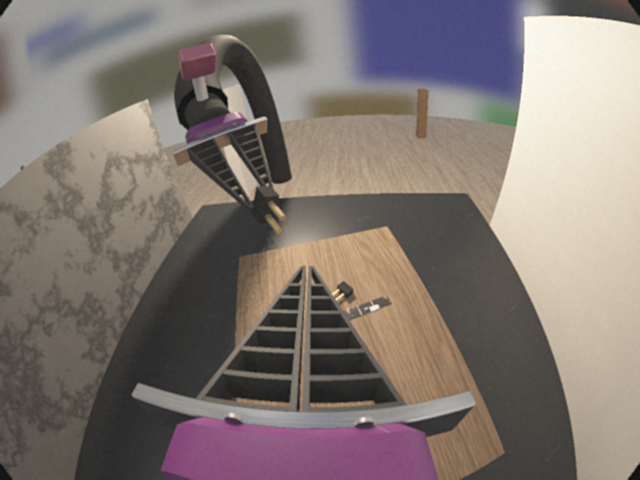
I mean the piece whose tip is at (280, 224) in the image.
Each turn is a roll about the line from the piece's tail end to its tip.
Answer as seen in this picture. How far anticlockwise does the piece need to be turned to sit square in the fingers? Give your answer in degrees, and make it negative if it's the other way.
23
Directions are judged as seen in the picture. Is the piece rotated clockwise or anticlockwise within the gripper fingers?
Clockwise
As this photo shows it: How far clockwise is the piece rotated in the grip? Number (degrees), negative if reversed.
23
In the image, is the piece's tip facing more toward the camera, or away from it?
Toward
